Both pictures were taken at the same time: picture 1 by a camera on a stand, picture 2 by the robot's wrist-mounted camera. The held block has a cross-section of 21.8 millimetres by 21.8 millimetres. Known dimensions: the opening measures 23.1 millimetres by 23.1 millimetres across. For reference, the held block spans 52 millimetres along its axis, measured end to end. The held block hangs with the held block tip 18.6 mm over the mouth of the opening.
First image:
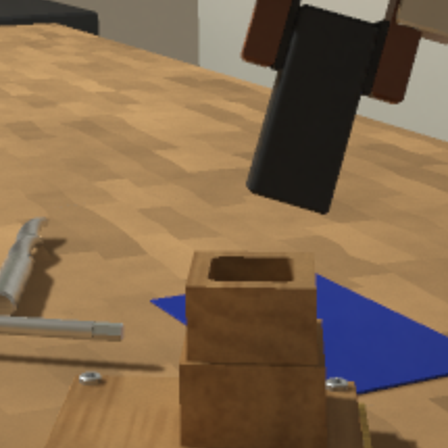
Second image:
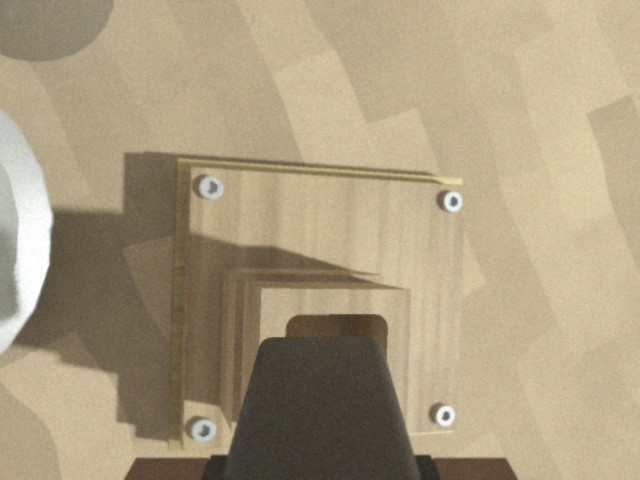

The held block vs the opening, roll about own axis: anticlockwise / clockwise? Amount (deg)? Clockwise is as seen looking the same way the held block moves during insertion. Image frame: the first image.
Anticlockwise, 3°
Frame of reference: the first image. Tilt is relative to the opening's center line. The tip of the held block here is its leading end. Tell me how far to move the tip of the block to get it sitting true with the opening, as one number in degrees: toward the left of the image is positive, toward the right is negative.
-17°
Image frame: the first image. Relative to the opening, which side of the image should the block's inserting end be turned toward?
Right
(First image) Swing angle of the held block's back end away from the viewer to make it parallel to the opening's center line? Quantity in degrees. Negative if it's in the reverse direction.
-10
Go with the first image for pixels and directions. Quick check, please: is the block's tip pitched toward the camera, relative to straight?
Yes
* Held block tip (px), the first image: [285, 201]
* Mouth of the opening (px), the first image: [252, 268]
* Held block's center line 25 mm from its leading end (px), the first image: [310, 112]
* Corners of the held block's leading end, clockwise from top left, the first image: [247, 188], [317, 208], [325, 215], [251, 193]
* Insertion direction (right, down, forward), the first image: [0.03, 1.00, 0.07]
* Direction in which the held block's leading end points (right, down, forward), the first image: [-0.28, 0.96, -0.07]
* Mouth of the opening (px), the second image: [336, 368]
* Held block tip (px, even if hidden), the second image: [320, 393]
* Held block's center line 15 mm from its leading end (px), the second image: [320, 435]
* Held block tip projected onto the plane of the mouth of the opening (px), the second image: [294, 370]
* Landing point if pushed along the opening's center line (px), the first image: [286, 269]
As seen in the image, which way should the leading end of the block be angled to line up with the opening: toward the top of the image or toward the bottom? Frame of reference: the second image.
bottom
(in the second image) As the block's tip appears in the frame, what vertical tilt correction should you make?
Tip tilted down
